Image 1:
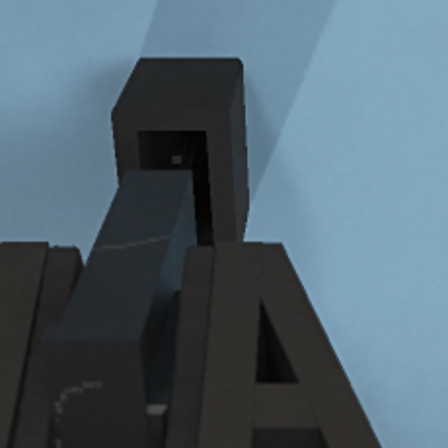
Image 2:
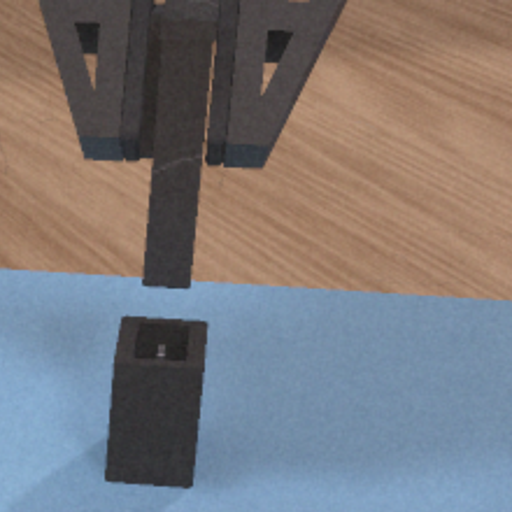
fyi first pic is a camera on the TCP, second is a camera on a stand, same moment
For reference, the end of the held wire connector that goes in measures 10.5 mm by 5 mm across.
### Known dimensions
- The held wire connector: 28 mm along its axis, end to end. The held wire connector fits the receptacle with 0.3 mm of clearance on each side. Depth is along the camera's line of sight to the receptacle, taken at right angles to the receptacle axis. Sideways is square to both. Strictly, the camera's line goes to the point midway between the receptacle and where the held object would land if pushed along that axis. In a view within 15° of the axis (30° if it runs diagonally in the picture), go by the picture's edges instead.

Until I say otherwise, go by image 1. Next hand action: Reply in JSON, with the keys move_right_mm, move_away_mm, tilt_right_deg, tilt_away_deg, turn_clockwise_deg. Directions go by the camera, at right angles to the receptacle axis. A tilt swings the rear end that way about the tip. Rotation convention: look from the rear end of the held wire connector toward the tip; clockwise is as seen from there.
{"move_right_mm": 0.0, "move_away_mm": 0.0, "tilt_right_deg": 0, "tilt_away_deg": 0, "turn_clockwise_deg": 0}

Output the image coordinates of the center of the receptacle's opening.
(176, 194)

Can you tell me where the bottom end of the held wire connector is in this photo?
(164, 233)

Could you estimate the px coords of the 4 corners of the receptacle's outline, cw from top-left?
(136, 130), (206, 130), (214, 255), (148, 255)

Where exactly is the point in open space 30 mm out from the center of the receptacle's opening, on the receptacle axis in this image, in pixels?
(117, 381)

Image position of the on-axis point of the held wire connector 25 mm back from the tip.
(110, 404)

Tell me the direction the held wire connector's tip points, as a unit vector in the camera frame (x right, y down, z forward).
[0.00, -0.52, 0.85]

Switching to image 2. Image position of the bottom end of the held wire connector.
(167, 273)

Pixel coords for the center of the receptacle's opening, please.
(161, 341)

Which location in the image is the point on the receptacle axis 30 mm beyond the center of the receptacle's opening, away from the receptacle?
(186, 63)

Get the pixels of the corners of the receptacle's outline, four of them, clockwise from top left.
(138, 322), (189, 325), (186, 361), (132, 357)

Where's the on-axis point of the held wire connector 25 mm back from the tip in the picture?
(188, 36)

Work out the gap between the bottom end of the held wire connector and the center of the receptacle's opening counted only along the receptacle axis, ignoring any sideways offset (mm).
7.8 mm

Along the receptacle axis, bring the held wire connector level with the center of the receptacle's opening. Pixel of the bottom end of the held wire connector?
(161, 341)

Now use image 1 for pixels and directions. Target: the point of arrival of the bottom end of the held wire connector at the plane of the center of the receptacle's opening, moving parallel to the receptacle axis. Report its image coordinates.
(176, 194)
